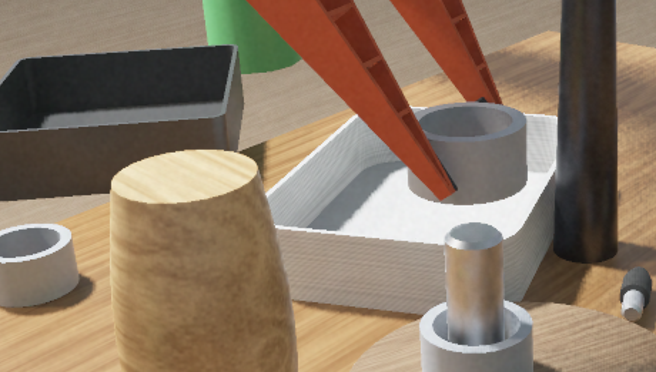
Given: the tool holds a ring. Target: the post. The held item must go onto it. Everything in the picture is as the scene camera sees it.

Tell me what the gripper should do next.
It's lined up and straight, so push it straight on.
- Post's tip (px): (473, 232)
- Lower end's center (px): (467, 182)
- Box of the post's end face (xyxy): [449, 222, 496, 242]
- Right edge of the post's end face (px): (497, 231)
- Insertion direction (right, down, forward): [0.03, 0.92, 0.40]
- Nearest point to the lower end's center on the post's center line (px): (471, 182)
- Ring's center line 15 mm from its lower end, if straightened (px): (466, 140)
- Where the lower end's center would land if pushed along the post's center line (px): (469, 231)
